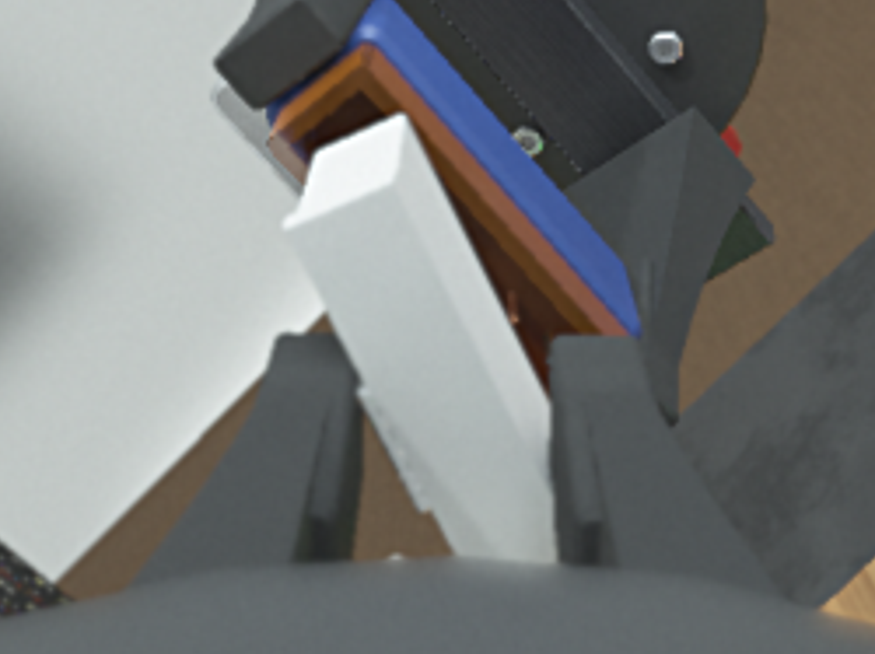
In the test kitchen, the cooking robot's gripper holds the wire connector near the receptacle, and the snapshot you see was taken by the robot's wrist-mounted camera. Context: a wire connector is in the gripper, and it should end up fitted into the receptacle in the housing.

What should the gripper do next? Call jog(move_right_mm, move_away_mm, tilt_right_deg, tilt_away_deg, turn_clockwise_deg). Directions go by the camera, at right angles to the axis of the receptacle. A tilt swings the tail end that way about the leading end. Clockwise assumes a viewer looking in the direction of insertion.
jog(0.1, -0.1, 0, 0, -15)

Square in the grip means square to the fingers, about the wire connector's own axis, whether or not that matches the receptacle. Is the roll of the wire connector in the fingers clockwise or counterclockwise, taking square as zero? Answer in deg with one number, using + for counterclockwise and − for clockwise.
26

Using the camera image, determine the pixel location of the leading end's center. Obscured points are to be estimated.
(454, 317)

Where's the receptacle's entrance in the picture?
(456, 262)

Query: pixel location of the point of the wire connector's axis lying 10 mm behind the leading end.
(453, 377)

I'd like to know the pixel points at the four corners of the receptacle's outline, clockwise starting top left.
(289, 145), (360, 87), (617, 376), (546, 428)

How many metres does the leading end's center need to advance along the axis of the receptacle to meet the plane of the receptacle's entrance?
0.0109 m

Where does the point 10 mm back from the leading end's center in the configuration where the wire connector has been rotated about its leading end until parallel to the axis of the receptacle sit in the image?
(453, 377)

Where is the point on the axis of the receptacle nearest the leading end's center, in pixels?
(455, 317)

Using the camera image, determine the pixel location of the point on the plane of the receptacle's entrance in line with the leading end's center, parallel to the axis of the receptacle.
(455, 263)
